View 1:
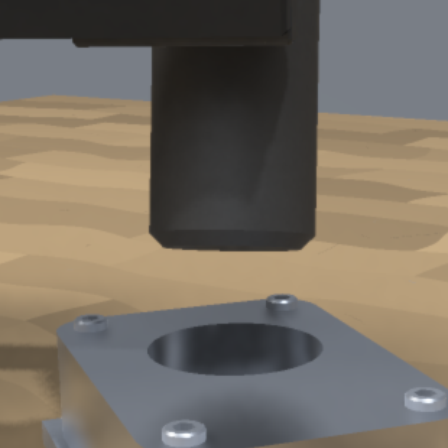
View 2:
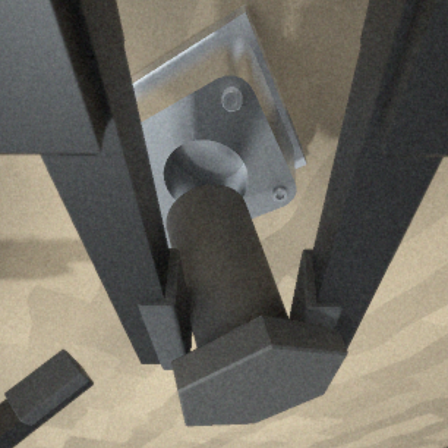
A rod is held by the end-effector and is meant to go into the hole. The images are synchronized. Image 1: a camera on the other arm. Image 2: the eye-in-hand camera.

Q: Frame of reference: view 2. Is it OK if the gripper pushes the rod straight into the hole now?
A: No. Tilt the rod's rear end 15.1° left and 2.1° to the far side, pivoting on its tip. Then guide it straight in.
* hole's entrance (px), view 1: (235, 347)
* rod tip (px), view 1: (232, 248)
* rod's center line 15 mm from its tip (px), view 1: (233, 142)
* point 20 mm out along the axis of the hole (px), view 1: (232, 211)
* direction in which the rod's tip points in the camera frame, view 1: [-0.02, 1.00, 0.01]
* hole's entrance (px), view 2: (206, 180)
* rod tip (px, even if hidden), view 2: (205, 215)
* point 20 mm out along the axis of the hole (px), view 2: (203, 230)
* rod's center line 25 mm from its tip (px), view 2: (227, 284)
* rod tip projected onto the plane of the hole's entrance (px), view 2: (207, 179)
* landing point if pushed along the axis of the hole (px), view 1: (233, 346)
